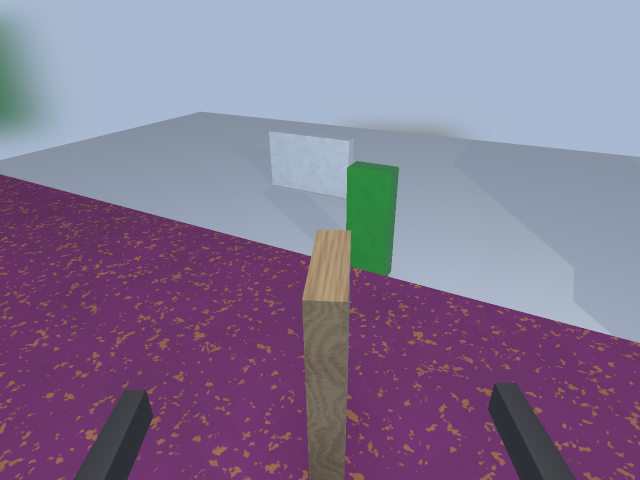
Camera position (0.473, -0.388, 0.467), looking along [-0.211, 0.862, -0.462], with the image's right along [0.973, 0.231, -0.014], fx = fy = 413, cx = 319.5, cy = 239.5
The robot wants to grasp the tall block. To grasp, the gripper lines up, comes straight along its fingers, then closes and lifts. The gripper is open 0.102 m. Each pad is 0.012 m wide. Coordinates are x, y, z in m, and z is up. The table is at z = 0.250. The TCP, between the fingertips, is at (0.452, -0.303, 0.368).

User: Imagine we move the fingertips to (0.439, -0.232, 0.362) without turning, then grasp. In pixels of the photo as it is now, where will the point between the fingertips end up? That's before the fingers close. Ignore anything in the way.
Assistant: (330, 283)

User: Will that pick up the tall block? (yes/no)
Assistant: yes

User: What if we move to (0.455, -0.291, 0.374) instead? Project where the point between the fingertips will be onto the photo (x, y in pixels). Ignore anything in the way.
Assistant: (340, 359)

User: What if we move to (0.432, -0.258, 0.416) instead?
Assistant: (293, 191)

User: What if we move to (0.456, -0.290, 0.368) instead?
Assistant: (342, 371)

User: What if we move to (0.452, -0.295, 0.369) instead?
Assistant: (326, 379)
